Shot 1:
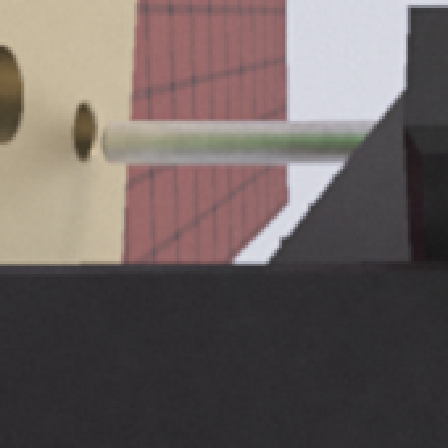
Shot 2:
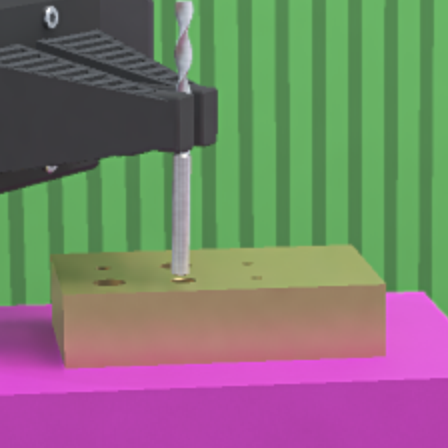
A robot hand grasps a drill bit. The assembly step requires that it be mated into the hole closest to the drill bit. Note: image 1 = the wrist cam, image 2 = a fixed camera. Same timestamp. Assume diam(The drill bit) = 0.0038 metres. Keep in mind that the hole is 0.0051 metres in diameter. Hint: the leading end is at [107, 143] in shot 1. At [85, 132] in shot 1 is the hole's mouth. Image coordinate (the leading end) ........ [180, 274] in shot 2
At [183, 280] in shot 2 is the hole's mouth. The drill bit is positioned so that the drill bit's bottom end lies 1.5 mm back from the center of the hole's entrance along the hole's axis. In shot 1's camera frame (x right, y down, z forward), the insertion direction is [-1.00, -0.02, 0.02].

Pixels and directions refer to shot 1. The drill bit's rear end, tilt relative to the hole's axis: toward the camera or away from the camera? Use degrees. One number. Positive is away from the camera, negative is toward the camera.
+1
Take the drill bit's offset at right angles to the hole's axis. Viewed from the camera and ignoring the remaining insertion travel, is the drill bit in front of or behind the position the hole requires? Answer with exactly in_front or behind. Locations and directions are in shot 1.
behind
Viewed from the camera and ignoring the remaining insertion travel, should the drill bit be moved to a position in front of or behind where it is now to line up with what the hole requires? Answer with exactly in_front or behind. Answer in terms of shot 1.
in_front
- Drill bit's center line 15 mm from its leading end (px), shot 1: [281, 142]
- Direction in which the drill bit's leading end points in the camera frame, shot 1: [-1.00, 0.01, 0.01]
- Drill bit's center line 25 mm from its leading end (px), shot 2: [181, 157]
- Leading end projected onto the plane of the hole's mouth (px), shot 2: [180, 281]
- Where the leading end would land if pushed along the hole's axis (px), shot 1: [90, 143]
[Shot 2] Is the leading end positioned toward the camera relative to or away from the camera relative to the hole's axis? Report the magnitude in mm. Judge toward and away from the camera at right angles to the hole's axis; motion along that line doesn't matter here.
1.3 mm toward
